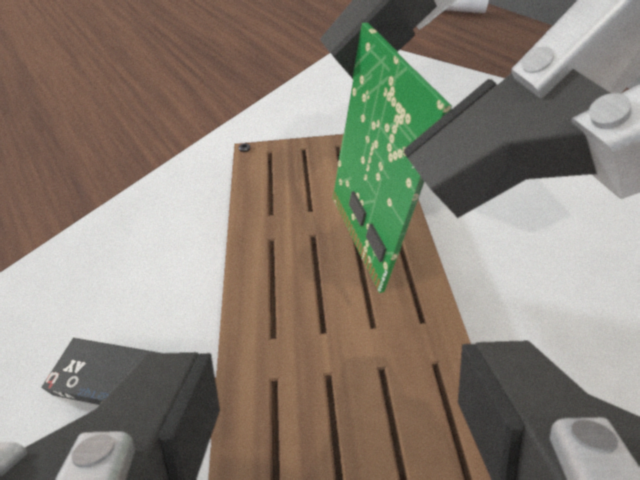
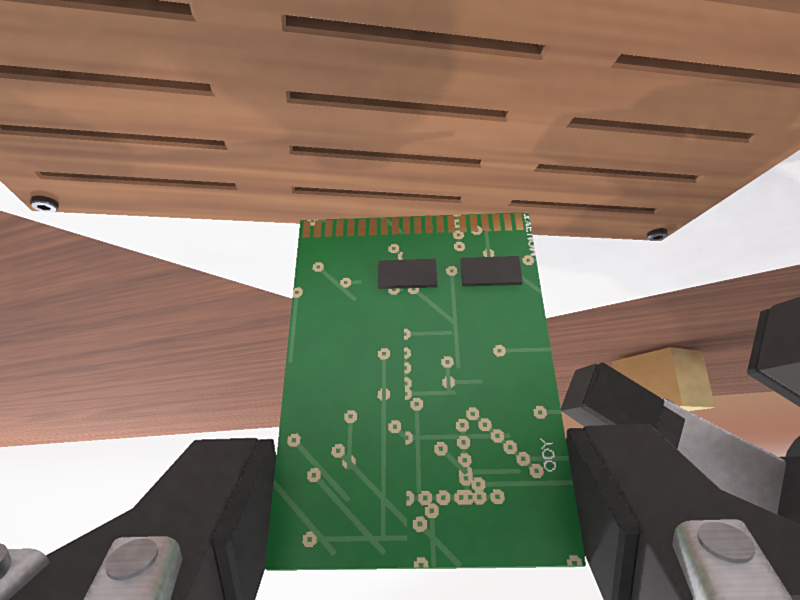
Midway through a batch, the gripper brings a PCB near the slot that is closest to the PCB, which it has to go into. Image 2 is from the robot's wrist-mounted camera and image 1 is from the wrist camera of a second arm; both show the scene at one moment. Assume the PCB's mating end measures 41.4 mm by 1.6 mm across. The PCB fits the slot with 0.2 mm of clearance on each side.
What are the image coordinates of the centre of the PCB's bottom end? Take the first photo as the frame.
(355, 240)

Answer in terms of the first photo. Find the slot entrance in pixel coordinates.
(363, 275)

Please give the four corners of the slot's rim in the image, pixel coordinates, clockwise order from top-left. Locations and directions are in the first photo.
(352, 232), (357, 231), (376, 327), (370, 328)

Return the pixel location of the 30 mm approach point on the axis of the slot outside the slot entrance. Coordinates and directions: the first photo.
(367, 216)

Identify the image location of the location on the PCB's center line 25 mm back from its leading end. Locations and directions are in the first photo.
(371, 176)

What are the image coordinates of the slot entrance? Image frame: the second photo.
(402, 107)

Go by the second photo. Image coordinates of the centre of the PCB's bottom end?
(413, 218)

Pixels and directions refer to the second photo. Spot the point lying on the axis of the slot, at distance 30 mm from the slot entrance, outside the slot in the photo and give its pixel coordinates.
(408, 253)

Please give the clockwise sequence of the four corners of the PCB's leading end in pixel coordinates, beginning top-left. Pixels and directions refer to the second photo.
(301, 219), (527, 211), (526, 216), (302, 224)

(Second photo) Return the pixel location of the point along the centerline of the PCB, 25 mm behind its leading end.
(417, 345)

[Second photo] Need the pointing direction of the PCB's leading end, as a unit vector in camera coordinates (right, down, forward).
[-0.01, -0.88, 0.47]

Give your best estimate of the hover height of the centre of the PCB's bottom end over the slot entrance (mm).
21 mm

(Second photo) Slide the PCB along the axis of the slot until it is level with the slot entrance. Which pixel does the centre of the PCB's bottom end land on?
(409, 120)

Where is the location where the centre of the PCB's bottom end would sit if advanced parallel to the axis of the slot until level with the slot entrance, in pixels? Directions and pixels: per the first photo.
(354, 280)

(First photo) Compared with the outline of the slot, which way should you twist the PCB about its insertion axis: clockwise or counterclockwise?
Twist it clockwise.

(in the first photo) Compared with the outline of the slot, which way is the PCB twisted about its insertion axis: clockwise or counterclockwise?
It's twisted counterclockwise.

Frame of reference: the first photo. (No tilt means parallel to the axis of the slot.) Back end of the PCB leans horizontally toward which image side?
Right

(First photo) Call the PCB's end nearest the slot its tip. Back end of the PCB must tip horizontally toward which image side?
Left

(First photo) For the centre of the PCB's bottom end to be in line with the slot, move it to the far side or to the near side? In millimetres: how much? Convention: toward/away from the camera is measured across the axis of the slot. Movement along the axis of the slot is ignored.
far side, 3 mm

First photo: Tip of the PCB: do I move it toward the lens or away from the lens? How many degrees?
Away from the lens, 4°

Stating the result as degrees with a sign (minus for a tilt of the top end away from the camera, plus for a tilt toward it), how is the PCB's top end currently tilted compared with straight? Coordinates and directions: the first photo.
-4°

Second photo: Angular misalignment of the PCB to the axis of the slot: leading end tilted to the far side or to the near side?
far side

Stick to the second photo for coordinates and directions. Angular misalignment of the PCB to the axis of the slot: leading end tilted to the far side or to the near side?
far side
